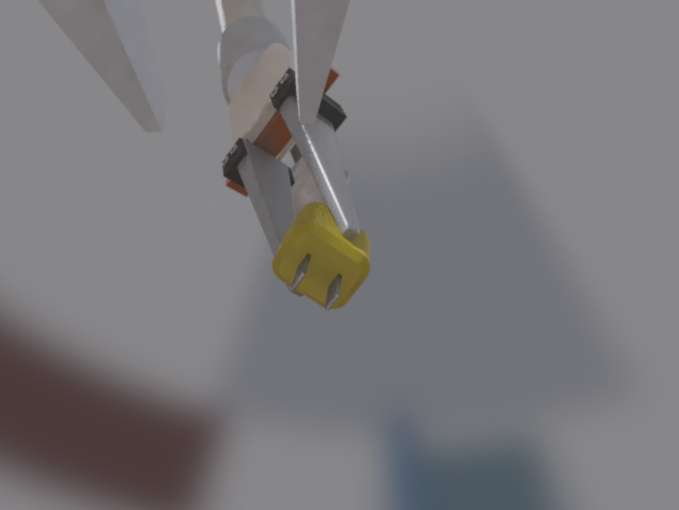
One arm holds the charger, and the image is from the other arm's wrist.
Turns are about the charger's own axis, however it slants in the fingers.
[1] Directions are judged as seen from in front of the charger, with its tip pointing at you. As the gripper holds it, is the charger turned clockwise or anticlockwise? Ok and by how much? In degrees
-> 5° anticlockwise

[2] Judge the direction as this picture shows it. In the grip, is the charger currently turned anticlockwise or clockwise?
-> Anticlockwise
